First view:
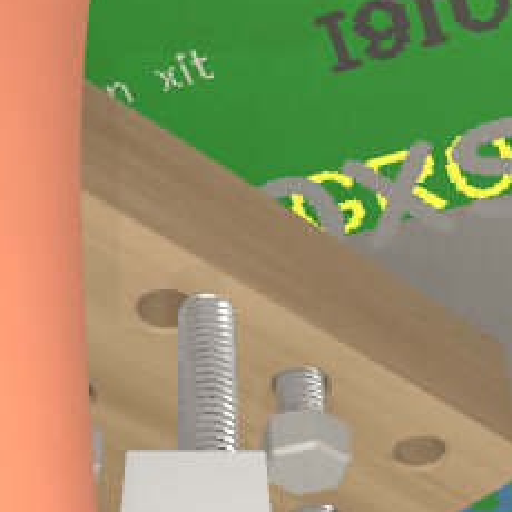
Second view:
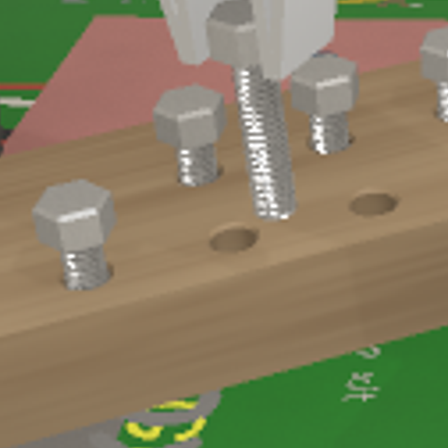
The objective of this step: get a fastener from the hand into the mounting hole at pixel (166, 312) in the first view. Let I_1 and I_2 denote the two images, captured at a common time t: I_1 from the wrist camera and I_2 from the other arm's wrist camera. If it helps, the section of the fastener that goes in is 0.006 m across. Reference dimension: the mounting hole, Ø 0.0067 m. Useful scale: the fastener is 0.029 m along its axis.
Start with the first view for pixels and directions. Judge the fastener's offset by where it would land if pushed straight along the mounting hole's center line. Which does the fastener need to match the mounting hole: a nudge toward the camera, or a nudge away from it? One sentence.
It needs a nudge away from the camera.
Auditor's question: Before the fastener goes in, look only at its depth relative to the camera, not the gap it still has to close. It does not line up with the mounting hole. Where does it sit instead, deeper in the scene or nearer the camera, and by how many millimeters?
Nearer the camera, 12 mm
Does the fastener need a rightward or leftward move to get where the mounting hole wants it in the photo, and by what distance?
Leftward, 4 mm
